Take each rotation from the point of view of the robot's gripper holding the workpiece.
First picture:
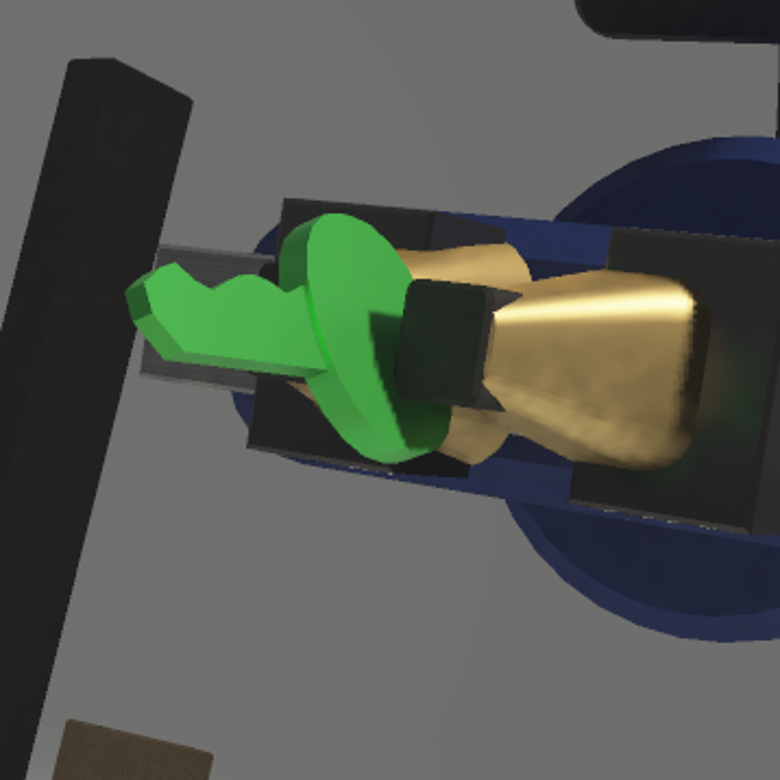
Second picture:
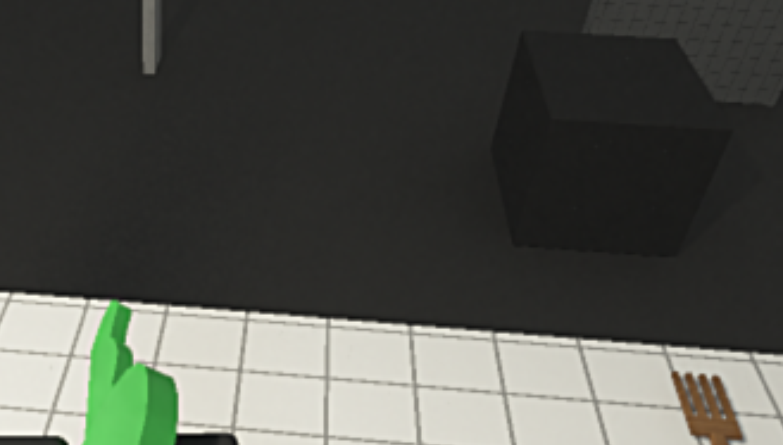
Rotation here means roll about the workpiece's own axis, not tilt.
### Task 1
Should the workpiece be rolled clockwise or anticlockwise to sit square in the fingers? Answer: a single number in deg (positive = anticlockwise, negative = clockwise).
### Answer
28
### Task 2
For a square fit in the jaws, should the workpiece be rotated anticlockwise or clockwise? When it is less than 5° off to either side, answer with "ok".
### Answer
Anticlockwise
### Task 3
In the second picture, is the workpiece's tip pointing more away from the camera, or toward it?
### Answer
Away
